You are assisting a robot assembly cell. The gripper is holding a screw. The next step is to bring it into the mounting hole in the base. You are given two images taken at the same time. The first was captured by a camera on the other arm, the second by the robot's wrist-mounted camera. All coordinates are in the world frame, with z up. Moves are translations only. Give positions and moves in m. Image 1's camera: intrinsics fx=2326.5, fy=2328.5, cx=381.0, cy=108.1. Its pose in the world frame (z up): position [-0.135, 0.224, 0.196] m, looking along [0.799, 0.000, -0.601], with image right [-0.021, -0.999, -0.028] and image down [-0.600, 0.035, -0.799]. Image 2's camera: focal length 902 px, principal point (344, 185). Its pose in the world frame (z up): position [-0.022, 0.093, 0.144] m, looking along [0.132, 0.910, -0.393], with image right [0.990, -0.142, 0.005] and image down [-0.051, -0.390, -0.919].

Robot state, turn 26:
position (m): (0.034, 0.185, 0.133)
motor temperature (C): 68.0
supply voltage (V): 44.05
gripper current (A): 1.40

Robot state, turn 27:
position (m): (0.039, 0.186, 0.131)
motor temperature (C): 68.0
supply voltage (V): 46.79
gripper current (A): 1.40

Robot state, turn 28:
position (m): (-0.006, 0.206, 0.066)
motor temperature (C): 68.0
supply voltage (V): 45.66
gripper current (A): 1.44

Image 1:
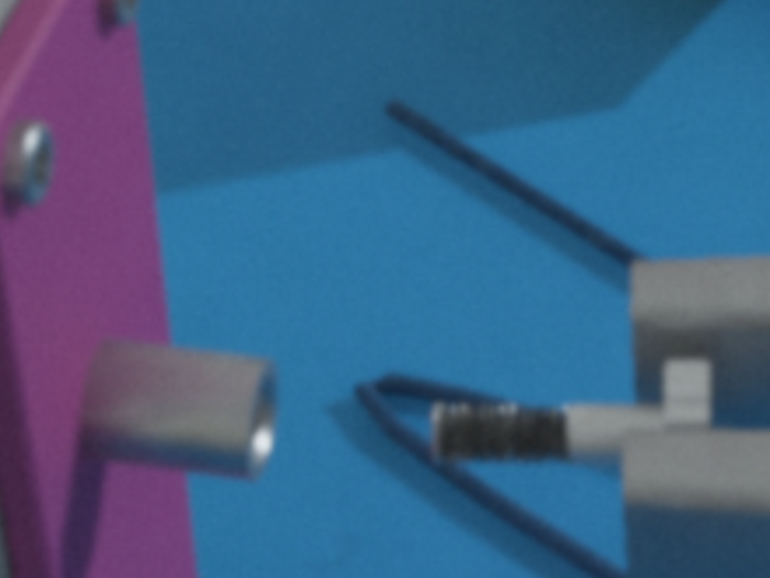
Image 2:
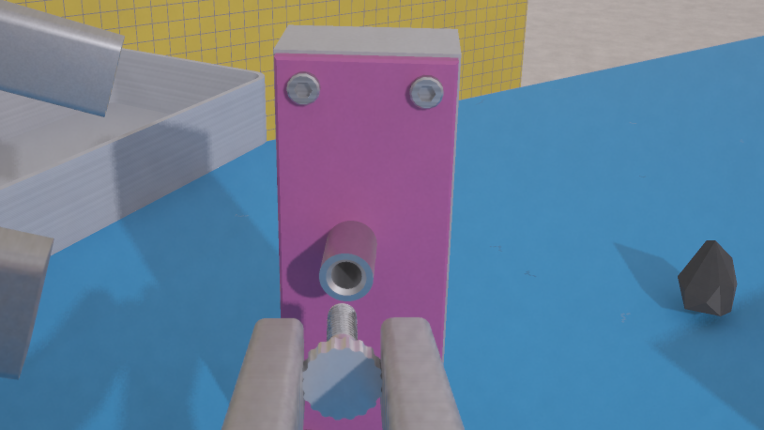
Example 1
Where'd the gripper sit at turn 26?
(0.034, 0.185, 0.133)
